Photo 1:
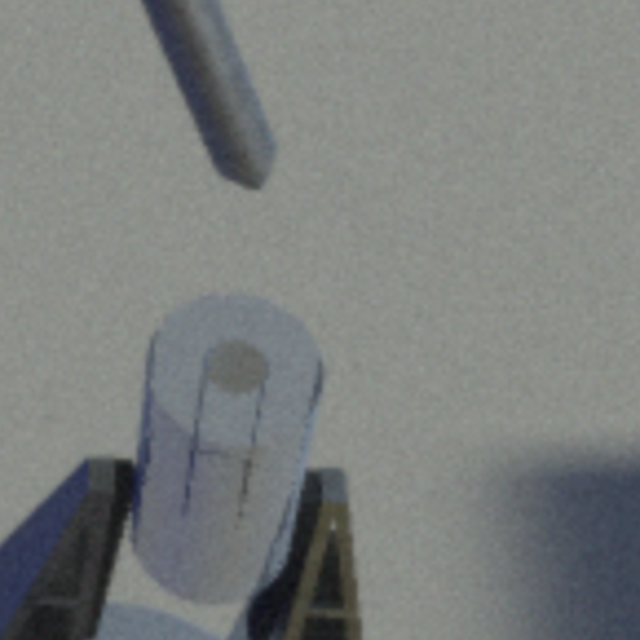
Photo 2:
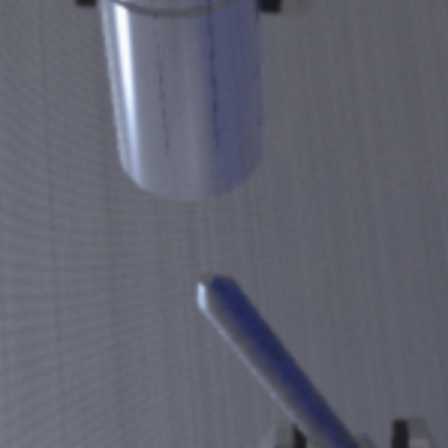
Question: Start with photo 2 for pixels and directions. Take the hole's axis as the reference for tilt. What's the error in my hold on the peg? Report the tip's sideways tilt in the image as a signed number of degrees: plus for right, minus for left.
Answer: -22°
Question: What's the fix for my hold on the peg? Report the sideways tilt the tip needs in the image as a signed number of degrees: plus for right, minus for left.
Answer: 22°
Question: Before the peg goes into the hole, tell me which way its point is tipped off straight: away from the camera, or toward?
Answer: Toward
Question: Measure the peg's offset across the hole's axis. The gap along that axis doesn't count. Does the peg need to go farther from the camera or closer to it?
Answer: Closer to the camera, by 1.0 mm.
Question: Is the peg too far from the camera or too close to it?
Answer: Too far from the camera, by 1.0 mm.
